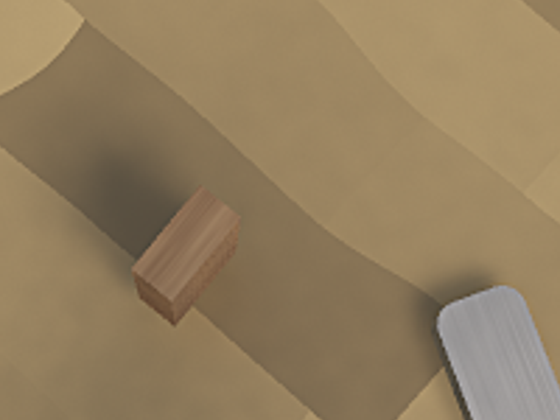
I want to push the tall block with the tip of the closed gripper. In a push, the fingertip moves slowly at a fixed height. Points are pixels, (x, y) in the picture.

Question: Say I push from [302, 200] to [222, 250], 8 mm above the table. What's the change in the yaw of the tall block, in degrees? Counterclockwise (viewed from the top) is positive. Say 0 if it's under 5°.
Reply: 0
